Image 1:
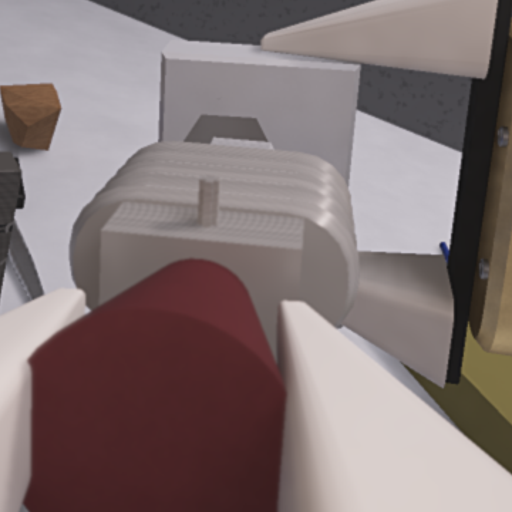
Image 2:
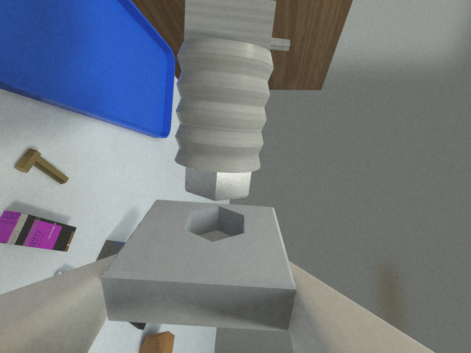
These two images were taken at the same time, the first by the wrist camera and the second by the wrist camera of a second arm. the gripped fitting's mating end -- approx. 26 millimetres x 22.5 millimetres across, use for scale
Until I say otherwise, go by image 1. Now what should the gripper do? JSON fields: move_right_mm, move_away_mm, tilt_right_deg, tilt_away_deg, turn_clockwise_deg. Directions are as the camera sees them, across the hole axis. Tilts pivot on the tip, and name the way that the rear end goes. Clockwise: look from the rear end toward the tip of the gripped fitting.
{"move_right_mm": -4.0, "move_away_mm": 0.7, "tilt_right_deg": 5, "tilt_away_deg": 2, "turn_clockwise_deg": 0}
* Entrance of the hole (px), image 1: [226, 161]
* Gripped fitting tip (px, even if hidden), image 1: [239, 185]
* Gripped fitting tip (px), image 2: [217, 188]
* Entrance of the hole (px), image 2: [216, 221]
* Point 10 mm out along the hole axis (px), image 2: [216, 200]
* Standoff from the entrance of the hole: 17.1 mm
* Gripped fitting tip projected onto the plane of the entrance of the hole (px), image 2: [216, 227]
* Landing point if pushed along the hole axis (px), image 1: [241, 160]
